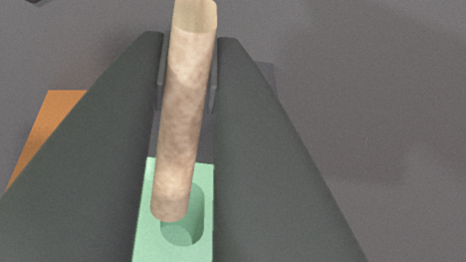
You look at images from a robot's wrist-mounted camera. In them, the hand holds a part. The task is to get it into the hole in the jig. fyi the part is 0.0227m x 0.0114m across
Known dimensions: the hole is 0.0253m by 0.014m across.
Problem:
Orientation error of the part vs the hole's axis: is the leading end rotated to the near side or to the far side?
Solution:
Near side

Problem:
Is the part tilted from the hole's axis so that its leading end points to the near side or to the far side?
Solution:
Near side

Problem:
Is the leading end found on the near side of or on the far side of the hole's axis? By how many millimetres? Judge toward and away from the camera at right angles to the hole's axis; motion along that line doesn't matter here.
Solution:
2.6 mm to the near side
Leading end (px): [170, 192]
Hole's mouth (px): [183, 211]
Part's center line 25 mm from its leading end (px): [179, 128]

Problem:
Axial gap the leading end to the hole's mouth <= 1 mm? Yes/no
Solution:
No
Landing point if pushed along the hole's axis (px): [165, 214]
